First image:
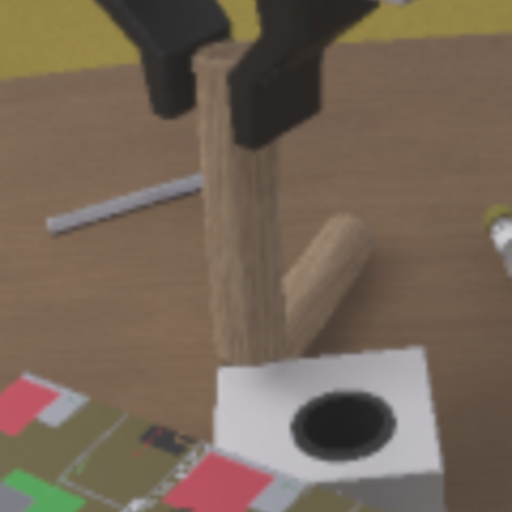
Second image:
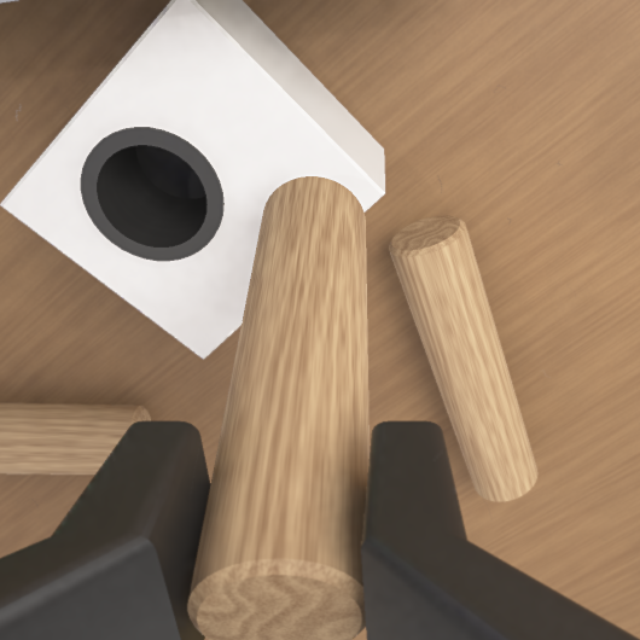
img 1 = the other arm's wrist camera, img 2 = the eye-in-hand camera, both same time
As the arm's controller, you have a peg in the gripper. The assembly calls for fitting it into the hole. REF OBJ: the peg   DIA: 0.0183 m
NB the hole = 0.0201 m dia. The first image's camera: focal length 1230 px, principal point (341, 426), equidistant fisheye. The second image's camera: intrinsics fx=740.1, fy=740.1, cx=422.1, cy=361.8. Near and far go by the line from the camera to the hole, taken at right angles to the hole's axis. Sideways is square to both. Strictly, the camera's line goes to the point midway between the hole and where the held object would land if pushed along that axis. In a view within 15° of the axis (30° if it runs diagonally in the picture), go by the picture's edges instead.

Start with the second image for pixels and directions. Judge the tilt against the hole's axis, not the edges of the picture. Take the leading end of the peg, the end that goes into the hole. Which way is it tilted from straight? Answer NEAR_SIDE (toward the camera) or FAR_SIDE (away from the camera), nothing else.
NEAR_SIDE
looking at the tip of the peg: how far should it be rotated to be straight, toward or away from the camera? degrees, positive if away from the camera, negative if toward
+7°
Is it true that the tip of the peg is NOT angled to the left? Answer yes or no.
no
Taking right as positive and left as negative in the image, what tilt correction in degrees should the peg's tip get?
5°
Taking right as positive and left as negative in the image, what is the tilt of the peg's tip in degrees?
-5°
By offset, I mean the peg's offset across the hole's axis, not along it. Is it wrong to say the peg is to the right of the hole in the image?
No
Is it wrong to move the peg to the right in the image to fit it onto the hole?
Yes
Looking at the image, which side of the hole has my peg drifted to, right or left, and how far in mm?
Right, 28 mm
